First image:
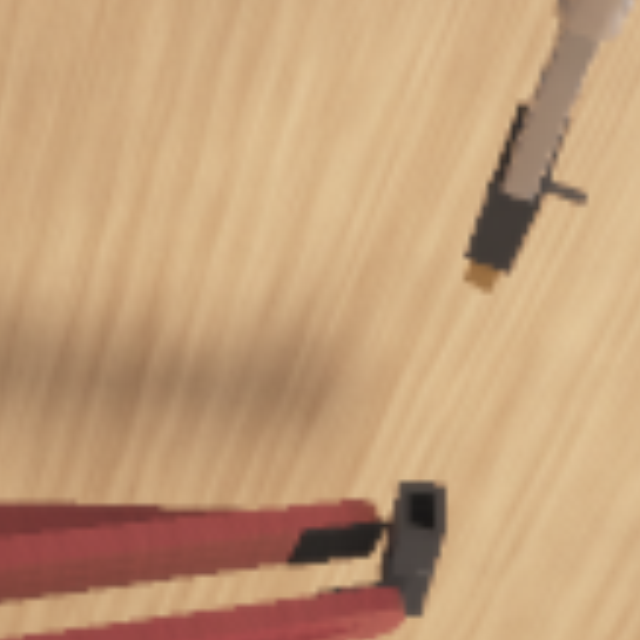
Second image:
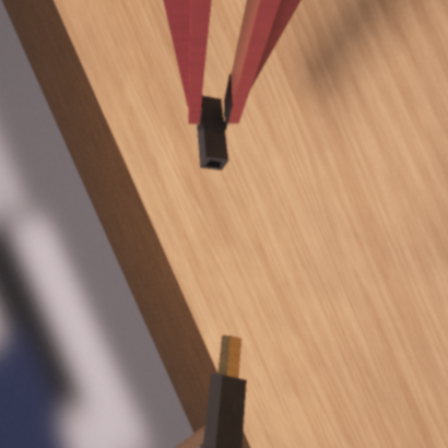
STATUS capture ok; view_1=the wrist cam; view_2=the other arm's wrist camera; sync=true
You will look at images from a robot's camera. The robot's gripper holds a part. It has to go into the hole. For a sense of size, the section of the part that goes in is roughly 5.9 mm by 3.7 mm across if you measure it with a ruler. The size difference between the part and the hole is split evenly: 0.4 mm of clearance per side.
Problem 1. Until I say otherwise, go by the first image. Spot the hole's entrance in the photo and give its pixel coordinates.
[421, 510]
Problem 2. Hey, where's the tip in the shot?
[482, 269]
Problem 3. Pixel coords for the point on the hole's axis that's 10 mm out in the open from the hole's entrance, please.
[428, 481]
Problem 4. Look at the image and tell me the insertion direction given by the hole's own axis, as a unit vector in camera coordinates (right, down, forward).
[-0.12, 0.45, 0.88]
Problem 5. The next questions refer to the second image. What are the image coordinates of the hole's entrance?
[214, 164]
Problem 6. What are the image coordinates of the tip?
[232, 336]
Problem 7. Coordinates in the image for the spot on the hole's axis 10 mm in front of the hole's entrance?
[216, 185]
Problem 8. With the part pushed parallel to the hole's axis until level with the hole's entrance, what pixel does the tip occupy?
[215, 164]
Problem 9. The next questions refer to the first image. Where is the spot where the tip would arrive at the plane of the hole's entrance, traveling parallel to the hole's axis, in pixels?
[421, 508]
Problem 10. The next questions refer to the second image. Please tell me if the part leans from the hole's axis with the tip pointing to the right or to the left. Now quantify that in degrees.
Right, 11°
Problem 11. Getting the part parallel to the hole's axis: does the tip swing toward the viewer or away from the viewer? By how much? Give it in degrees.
Toward, 4°
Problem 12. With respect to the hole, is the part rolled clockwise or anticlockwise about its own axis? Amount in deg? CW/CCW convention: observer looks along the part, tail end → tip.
Can't tell exactly from this view: probably between 32° clockwise and 4° clockwise. I'd look again from closer, or from another side.
